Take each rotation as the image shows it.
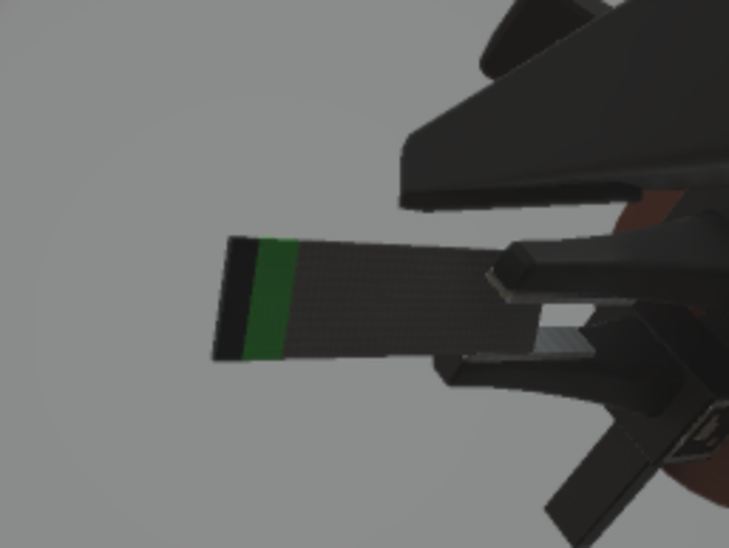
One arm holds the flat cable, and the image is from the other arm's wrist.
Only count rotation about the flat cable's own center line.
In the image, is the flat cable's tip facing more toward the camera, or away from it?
toward
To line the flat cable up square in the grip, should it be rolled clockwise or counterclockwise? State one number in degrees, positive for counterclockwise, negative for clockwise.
-29
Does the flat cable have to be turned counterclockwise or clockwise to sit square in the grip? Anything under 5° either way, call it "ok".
clockwise
